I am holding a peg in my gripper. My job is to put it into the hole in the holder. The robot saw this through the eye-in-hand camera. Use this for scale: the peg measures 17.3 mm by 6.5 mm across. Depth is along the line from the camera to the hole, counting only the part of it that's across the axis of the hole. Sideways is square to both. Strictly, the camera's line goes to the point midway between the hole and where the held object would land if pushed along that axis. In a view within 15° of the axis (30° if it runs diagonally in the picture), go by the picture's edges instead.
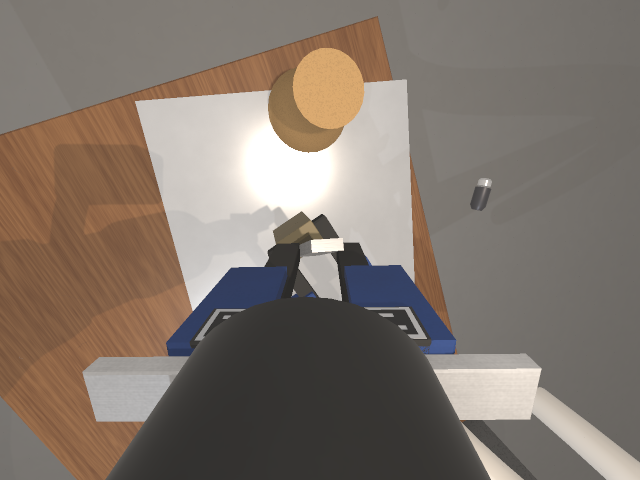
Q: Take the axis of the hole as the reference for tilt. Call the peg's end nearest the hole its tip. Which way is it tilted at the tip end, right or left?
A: left

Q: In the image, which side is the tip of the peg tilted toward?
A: Left

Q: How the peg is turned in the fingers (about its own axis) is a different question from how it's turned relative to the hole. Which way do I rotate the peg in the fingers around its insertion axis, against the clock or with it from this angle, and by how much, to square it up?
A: With the clock, 4°

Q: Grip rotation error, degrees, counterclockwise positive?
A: +4°

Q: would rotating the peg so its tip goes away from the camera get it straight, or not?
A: no

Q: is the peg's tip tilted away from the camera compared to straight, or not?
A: yes

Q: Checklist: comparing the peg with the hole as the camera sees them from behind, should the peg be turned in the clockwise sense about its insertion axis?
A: No
